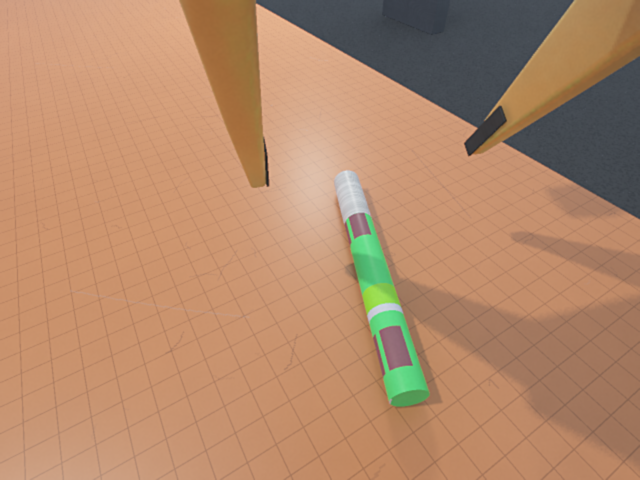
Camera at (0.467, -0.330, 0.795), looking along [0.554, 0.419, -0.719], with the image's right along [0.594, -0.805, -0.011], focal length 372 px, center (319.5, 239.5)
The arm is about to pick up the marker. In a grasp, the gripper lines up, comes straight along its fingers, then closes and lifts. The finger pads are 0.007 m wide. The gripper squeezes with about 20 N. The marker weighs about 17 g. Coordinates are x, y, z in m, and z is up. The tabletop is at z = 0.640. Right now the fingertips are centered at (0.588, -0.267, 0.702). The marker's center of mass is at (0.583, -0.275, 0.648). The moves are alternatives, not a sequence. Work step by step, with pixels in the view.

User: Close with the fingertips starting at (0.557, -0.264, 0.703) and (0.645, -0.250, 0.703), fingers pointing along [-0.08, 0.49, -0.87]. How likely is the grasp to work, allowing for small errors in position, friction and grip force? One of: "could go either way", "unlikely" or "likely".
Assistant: Open fingertips: (323, 196) and (399, 101)
Their height above the table: 0.063 m
Way in: clear.
Between the pads: nothing. They close 0.053 m short of it.
Answer: unlikely

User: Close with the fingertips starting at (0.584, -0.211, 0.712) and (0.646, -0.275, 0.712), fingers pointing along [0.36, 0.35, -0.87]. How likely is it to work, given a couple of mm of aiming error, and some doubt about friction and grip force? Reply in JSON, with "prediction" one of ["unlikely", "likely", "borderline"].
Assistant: Open fingertips: (266, 110) and (448, 97)
Their height above the table: 0.072 m
Way in: clear.
Between the pads: nothing. They close 0.108 m to the side of it.
Answer: {"prediction": "unlikely"}

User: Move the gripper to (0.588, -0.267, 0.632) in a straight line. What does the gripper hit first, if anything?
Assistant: Path of the gripper's tip: (371, 163) to (360, 268)
Height above the table: 0.062 m to -0.008 m
After 0.062 m, a finger hits the table at (438, 249).
Answer: The table

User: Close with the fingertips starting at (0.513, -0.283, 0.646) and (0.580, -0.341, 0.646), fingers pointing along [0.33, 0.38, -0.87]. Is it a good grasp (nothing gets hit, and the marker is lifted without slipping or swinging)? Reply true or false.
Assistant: Open fingertips: (297, 378) and (494, 334)
Their height above the table: 0.006 m
Way in: clear.
The fingers overlap it by 0.013 m from their tips.
Width at the pads: 0.015 m
Once gripped, the pads press on it about 5° from head-on.
Weight: about 17 g
Center of mass: (369, 261)
The pads can hold that.
Answer: true

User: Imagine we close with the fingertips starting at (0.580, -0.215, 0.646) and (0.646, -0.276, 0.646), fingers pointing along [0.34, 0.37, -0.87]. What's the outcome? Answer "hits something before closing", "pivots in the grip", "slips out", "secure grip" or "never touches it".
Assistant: Open fingertips: (280, 221) and (424, 201)
Their height above the table: 0.006 m
Way in: clear.
The fingers overlap it by 0.014 m from their tips.
Width at the pads: 0.016 m
Once gripped, the pads press on it head-on.
Weight: about 17 g
Center of mass: (369, 261)
The pads can hold that.
Answer: secure grip

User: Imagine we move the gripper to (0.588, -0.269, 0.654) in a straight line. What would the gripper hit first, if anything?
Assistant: Path of the gripper's tip: (371, 163) to (365, 242)
Height above the table: 0.062 m to 0.014 m
Nothing is in the way.
Answer: Nothing
